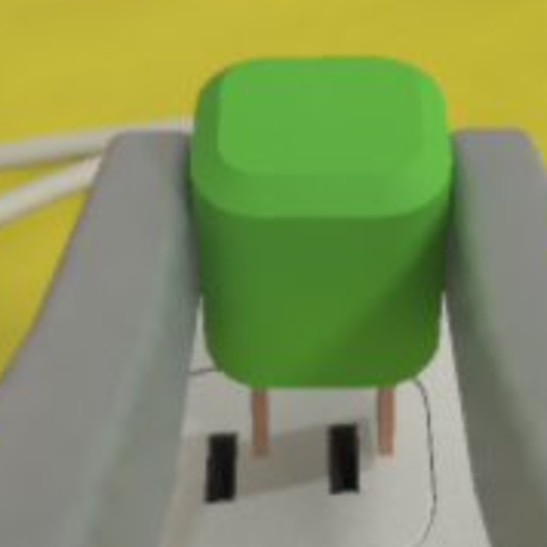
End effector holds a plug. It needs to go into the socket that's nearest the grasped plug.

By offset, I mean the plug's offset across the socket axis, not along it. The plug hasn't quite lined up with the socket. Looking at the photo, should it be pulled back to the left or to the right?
It should be pulled back to the left.
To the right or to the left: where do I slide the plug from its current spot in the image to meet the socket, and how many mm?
To the left, 4.7 mm
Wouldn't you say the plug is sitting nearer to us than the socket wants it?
No
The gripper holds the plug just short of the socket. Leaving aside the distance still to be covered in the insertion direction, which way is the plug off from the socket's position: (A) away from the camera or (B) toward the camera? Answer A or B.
A
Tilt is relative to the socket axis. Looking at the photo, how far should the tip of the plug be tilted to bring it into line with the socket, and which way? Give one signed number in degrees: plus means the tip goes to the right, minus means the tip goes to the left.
6°
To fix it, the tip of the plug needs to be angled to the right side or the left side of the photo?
It needs to be angled to the right side.
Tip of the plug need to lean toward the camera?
Yes
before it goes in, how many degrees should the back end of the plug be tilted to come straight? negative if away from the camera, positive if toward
-3°
